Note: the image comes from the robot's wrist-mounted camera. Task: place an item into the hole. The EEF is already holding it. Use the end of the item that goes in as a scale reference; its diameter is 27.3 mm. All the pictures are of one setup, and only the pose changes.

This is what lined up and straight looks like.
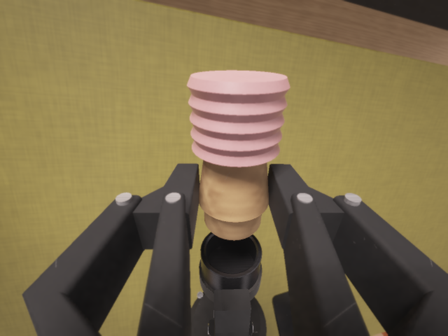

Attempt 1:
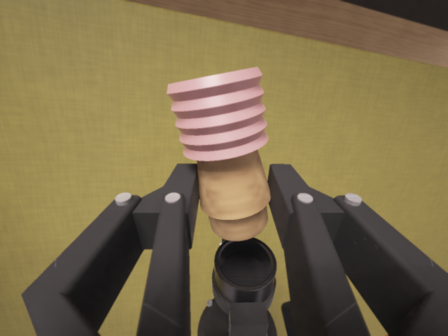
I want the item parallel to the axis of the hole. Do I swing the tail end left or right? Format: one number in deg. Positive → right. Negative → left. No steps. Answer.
11

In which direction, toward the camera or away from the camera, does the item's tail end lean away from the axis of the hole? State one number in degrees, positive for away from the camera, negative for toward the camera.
4

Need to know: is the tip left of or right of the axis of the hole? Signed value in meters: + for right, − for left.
-0.005

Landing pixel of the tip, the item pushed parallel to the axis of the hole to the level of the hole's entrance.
(236, 256)
